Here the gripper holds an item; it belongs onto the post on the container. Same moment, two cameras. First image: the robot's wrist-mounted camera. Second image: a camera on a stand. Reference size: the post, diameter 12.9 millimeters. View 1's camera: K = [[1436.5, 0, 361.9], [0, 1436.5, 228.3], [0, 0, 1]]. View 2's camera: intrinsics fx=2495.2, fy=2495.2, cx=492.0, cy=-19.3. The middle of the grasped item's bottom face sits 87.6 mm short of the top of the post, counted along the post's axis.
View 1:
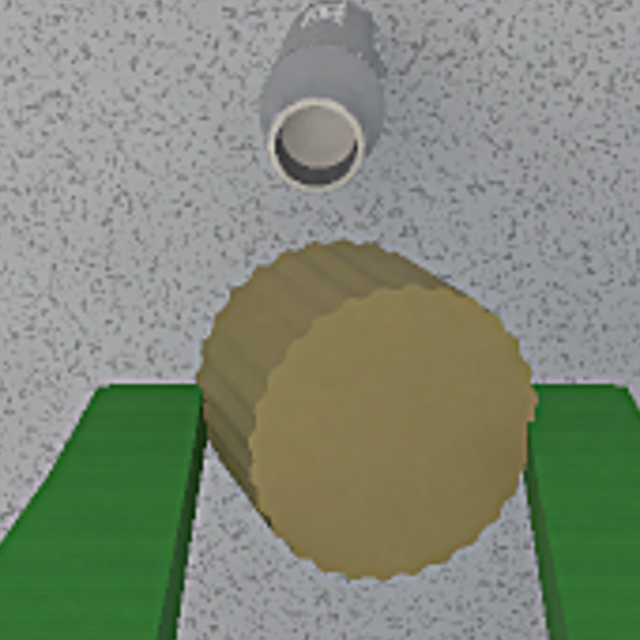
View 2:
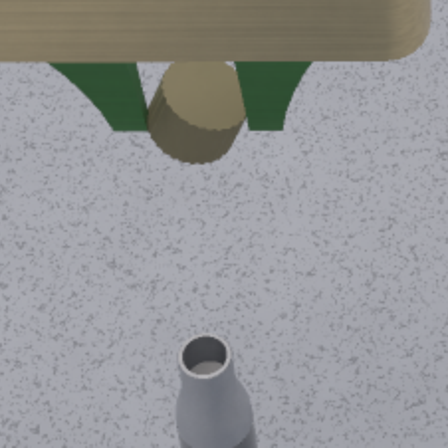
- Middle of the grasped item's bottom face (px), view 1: [330, 373]
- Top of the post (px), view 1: [316, 146]
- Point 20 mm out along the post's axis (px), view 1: [309, 181]
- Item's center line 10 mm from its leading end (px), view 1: [384, 422]
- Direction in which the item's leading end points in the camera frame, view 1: [-0.36, -0.21, 0.91]
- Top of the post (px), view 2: [204, 355]
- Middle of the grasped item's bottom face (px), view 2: [189, 127]
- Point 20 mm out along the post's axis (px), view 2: [197, 309]
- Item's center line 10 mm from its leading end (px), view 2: [203, 98]
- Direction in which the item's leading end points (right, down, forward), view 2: [-0.37, 0.62, 0.70]
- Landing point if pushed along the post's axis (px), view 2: [222, 348]
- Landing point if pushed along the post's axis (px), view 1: [348, 132]

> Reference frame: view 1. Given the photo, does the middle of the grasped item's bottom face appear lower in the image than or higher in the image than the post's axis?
Higher

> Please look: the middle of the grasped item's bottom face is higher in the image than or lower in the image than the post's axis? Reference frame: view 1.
Higher

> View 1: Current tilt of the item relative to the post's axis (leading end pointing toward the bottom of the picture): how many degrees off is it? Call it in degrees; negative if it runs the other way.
1

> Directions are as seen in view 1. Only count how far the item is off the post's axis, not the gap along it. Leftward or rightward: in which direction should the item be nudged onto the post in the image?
Leftward
